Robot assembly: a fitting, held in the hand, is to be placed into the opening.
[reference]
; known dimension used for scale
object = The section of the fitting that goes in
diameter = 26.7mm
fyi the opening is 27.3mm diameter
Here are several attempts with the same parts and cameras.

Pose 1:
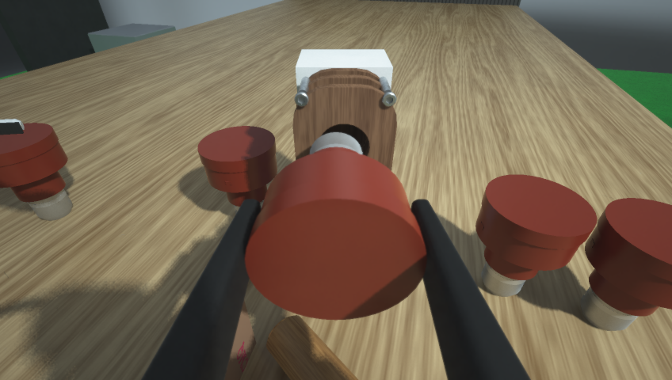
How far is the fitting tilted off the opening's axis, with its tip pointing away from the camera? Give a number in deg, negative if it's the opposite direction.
0

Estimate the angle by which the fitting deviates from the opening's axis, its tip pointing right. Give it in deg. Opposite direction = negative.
0
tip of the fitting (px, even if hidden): [336, 150]
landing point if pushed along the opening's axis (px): [336, 145]
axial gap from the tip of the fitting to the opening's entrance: 6 mm

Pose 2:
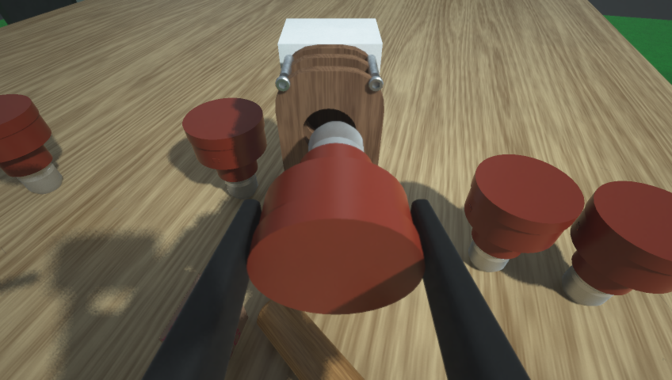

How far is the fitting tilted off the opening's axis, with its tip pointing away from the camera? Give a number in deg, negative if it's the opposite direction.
0

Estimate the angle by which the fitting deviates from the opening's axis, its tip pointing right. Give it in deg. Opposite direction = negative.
0
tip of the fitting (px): [335, 139]
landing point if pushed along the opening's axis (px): [335, 133]
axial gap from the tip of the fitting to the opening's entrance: 5 mm

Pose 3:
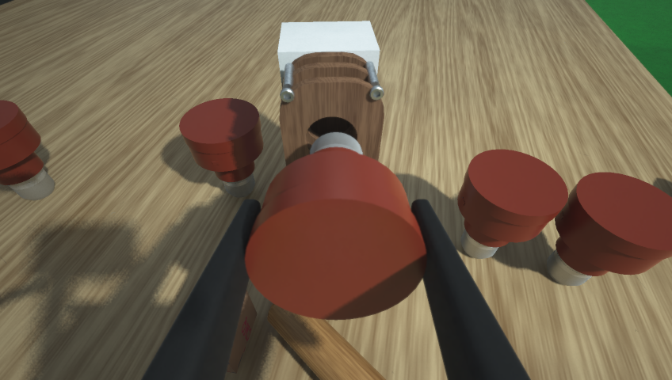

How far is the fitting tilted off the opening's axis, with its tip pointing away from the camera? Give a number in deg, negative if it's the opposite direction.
11

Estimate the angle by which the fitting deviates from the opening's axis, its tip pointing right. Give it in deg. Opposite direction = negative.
3
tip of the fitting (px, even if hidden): [335, 150]
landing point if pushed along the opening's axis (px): [334, 139]
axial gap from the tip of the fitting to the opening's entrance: 9 mm

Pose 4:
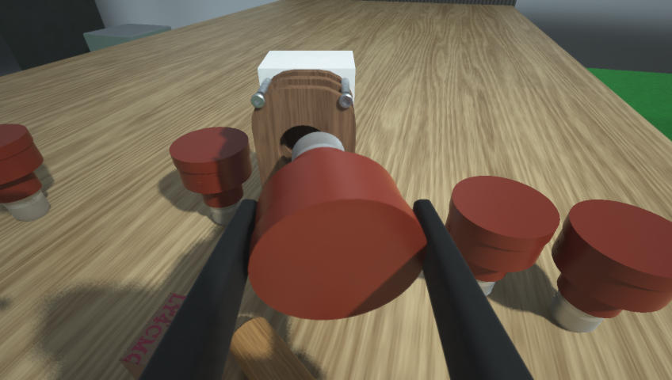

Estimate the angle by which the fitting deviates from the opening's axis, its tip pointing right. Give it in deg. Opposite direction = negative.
-8
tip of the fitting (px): [317, 150]
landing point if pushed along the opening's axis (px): [317, 145]
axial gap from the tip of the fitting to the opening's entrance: 5 mm

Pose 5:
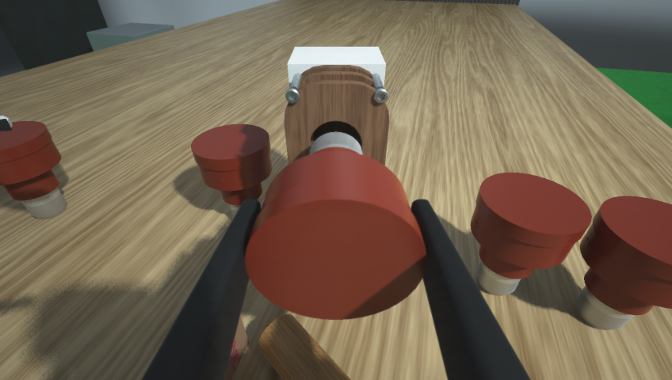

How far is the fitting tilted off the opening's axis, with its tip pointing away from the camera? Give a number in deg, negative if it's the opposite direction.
0

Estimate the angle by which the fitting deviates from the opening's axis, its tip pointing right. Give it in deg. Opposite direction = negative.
0
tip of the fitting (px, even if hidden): [335, 150]
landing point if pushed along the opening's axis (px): [335, 145]
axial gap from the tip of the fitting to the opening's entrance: 5 mm

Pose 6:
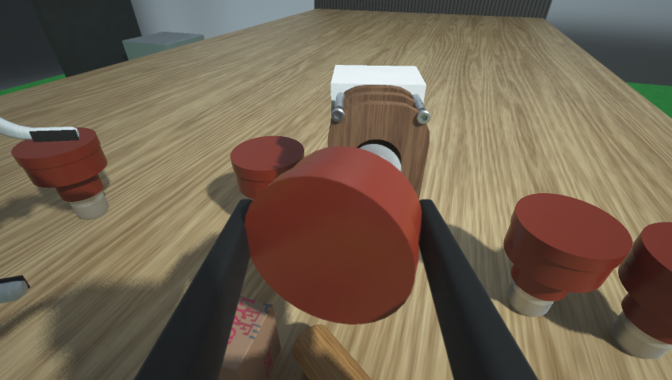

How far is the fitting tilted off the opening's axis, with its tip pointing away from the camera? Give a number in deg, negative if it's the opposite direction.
8

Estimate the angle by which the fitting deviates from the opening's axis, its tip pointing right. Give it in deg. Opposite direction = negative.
15
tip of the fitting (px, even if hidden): [377, 164]
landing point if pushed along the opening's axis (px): [376, 157]
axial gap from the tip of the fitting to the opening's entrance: 8 mm

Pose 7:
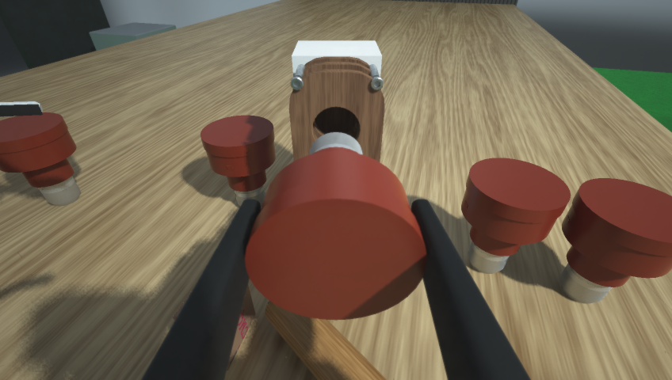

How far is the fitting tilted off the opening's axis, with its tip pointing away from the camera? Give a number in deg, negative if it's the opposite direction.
0

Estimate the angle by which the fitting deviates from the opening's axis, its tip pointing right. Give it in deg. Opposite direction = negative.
0
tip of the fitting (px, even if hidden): [336, 150]
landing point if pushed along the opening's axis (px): [336, 129]
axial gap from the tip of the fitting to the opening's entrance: 24 mm
